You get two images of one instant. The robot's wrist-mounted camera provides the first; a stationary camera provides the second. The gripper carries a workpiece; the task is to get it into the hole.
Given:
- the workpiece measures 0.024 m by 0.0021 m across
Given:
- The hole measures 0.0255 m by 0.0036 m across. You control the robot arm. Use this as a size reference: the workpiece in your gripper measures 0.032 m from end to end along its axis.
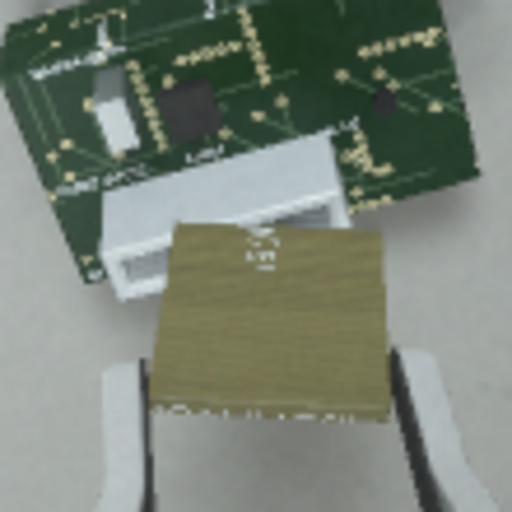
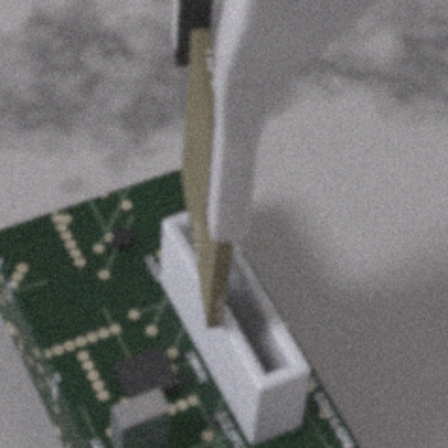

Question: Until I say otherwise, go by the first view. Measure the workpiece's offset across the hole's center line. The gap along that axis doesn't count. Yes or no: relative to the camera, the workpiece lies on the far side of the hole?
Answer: No
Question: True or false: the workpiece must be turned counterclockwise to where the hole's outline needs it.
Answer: True
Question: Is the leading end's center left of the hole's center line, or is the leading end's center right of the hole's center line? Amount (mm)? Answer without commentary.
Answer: right, 6.1 mm
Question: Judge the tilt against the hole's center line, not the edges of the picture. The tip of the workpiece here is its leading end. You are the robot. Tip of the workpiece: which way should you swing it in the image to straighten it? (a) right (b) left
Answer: b
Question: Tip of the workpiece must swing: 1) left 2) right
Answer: 1
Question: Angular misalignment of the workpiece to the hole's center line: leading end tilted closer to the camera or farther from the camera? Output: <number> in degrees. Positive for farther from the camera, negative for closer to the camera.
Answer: +1
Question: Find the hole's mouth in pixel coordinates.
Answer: (227, 248)
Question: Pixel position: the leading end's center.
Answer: (278, 232)
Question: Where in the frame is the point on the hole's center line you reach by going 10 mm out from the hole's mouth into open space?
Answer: (231, 299)
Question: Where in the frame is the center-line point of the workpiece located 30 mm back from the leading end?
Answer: (268, 398)
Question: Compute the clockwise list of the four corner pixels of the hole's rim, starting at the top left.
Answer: (120, 264), (327, 208), (335, 232), (129, 287)
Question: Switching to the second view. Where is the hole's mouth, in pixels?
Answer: (234, 291)
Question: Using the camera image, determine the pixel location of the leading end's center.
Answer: (201, 248)
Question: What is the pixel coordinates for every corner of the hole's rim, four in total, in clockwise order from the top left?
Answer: (181, 224), (205, 216), (291, 362), (266, 372)
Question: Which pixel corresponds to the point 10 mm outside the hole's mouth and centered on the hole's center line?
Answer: (239, 246)
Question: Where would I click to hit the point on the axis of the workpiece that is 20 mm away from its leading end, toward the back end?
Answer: (209, 165)
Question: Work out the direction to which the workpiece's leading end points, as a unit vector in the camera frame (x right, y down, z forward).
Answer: [-0.07, 0.57, 0.82]
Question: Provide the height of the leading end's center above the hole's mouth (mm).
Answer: 2.4 mm
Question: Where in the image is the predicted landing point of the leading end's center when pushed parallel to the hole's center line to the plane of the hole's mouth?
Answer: (200, 258)
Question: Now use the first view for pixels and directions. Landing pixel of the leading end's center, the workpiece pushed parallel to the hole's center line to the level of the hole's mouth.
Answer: (276, 221)
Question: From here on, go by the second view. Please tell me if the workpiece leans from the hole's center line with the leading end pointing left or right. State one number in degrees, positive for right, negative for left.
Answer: -1
